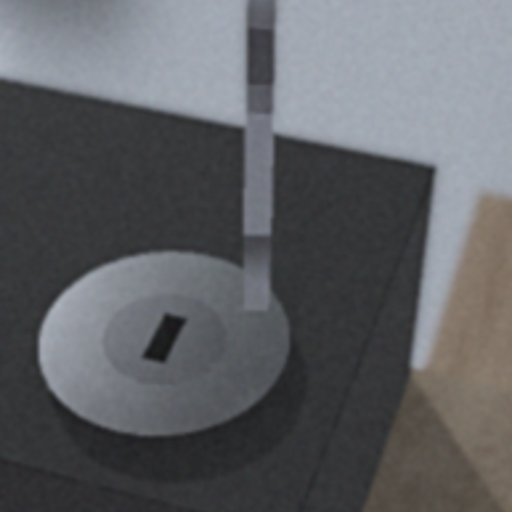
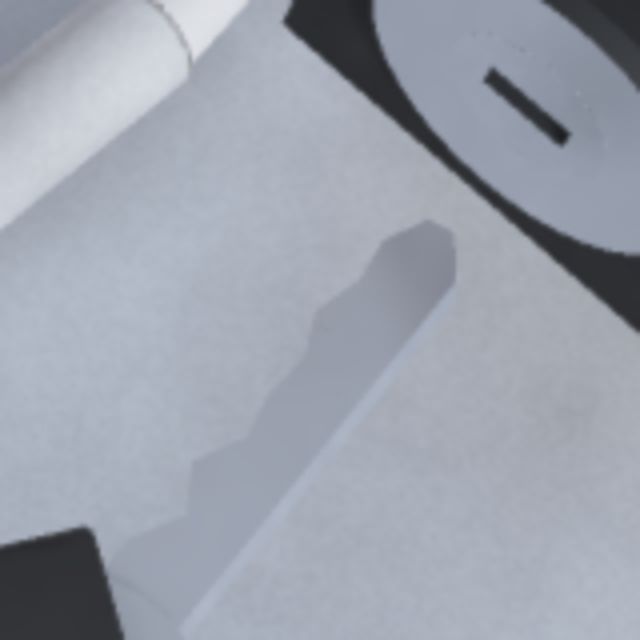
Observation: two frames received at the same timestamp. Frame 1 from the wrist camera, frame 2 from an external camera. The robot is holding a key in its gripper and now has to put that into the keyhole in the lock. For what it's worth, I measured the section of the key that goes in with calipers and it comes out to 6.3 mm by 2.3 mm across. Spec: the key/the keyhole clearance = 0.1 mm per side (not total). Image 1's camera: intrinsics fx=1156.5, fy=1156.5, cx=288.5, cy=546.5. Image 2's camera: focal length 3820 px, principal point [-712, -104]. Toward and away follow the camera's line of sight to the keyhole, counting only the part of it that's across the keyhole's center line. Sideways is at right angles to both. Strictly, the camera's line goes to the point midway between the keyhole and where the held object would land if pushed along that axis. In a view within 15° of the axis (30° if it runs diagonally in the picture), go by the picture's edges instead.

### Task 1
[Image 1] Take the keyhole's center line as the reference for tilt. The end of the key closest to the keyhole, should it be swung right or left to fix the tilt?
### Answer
It should be swung right.
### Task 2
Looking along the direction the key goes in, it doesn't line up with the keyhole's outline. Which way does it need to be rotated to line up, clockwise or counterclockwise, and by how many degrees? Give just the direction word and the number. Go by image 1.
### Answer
clockwise 19
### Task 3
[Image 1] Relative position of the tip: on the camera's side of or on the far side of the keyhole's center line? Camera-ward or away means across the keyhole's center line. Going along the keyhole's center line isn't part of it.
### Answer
camera's side
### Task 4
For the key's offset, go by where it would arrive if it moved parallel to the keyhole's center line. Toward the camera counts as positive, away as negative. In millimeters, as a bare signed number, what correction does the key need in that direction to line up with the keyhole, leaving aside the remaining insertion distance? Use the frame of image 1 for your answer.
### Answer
-3
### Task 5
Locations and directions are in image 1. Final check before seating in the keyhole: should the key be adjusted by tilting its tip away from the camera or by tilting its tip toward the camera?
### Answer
It should be adjusted by tilting its tip 5° away from the camera.
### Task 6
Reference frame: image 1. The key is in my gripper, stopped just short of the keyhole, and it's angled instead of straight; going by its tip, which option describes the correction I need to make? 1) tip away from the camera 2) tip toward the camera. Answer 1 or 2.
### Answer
1
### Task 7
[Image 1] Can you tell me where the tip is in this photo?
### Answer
[256, 303]
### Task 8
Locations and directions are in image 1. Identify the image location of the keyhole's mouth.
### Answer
[164, 338]
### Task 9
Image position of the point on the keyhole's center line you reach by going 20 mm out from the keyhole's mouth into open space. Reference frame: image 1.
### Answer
[143, 172]
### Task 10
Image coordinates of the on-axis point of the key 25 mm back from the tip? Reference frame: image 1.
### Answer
[260, 46]
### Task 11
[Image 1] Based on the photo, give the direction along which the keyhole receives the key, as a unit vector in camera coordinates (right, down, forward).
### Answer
[0.00, 0.56, 0.83]
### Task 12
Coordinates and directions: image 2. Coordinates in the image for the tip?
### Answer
[441, 234]
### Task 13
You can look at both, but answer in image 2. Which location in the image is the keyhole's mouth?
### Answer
[527, 106]
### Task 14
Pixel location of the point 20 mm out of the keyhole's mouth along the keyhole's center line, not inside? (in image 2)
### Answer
[322, 306]
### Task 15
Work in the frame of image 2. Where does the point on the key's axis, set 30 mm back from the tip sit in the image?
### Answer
[174, 567]
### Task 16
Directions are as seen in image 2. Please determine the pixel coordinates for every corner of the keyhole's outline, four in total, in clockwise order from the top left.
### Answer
[492, 65], [572, 133], [562, 148], [482, 80]
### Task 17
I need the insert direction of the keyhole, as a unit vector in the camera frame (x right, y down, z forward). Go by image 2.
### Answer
[0.74, -0.62, 0.27]
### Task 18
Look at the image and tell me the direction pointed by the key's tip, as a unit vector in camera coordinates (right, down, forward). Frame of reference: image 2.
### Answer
[0.66, -0.69, 0.30]
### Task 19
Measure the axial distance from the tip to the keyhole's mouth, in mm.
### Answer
6 mm
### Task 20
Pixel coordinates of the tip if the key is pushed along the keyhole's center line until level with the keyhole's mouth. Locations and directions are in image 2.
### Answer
[505, 172]
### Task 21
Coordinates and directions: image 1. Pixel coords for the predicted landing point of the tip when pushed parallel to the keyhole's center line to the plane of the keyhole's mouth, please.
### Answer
[257, 351]
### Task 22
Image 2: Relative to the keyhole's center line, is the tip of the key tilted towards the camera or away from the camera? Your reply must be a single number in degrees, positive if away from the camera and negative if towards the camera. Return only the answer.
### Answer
0
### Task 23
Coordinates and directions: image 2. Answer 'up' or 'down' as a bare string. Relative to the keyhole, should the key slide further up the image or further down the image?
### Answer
up
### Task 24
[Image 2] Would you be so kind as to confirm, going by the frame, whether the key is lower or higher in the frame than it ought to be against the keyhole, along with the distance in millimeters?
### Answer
Lower, 2 mm
